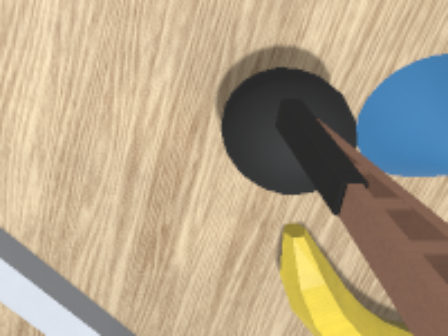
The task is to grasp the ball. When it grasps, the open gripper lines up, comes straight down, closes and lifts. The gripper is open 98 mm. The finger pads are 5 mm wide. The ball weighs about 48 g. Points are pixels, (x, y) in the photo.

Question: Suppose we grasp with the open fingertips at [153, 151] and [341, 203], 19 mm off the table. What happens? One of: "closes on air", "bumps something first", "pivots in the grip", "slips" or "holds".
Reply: closes on air
